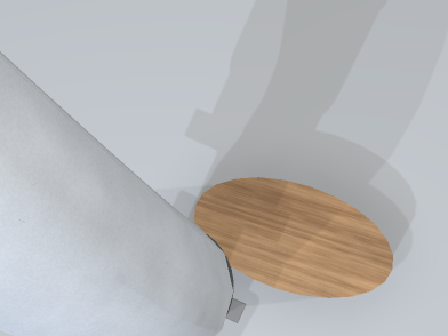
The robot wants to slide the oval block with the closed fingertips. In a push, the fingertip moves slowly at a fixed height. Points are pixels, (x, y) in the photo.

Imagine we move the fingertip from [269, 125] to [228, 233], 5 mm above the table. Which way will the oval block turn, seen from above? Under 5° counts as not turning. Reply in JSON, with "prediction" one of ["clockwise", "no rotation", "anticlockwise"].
{"prediction": "anticlockwise"}
